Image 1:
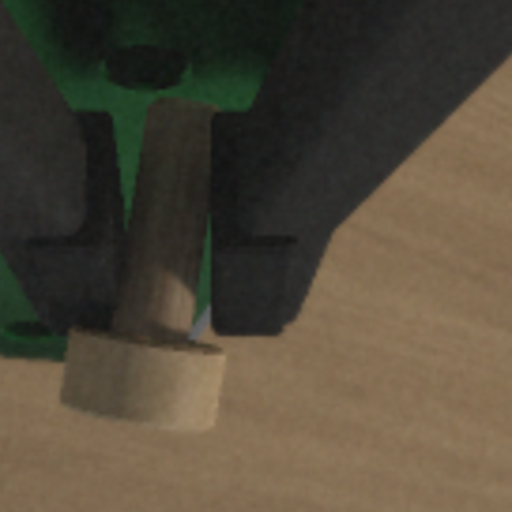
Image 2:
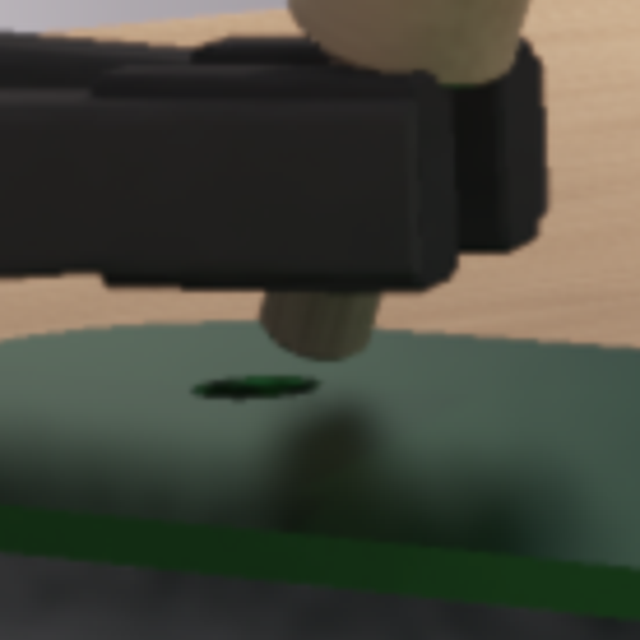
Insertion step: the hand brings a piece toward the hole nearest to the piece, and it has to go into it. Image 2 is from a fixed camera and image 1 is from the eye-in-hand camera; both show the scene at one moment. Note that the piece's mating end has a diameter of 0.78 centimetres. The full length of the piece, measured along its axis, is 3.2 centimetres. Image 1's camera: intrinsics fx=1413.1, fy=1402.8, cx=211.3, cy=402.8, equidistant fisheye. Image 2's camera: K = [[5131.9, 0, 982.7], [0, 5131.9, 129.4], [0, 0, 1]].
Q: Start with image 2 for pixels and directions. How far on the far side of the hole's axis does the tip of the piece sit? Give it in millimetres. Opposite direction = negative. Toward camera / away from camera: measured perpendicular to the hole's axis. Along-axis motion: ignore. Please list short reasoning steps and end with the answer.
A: Image 2: tip at [310, 340], hole at [257, 387]
Image 1: tip at [188, 102], hole at [146, 68]
Let g be the gap along the axis, d the offset away from image 2's camera, and s the offset to the right in image 2
s ≈ 3.7 mm
In image 2 it looks 3.0 mm out along the axis: 0.98 g + 0.18 d = 3.0
In image 1 it looks 4.3 mm across the axis (right is positive): 0.9 d + 0.44 s = 4.3
Solving: g = 2.5 mm, d = 3.0 mm
Answer: 3.0
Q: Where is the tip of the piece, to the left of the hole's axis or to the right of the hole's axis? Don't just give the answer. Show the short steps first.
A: Tip at [310, 340], hole at [257, 387]
Gap along the axis ≈ 2.6 mm
Pushed straight in, it lands at [311, 377]
Its miss has a component of 55.3 px right
Scale that way ≈ 14.86 px/mm
Offset = 55.3 / 14.86 = 3.7 mm
Answer: right
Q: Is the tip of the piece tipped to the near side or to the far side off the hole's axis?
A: far side
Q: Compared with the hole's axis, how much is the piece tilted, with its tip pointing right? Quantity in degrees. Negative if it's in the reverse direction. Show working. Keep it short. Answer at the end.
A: Tip at [310, 340]
20 mm back along its center line: [385, 81]
If it were straight, that would be at [297, 48]
The difference has a component of 85.3 px right
At about 14.99 px/mm, that's 85.3 / 14.99 = 5.7 mm
Its rear end leans asin(5.7 / 20) = 17° that way, so its tip points left
Answer: -17
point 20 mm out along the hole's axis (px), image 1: [142, 255]
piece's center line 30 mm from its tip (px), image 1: [138, 401]
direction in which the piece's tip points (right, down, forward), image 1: [0.16, -0.98, -0.10]
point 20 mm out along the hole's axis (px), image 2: [243, 94]
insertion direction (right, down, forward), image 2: [0.03, 0.99, 0.13]
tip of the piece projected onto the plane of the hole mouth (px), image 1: [188, 80]
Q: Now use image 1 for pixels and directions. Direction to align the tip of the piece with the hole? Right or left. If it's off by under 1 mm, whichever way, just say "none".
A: left
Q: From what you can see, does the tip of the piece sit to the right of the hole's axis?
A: yes
